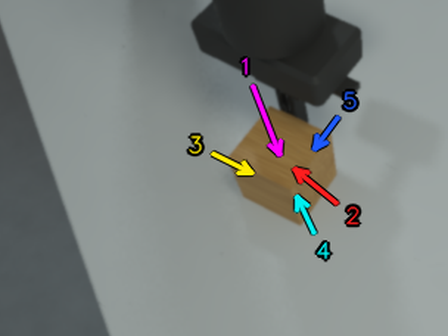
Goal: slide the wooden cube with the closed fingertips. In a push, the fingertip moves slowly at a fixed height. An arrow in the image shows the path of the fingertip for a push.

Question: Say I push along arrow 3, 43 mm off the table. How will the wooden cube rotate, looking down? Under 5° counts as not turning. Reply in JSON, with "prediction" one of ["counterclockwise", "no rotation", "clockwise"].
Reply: {"prediction": "counterclockwise"}
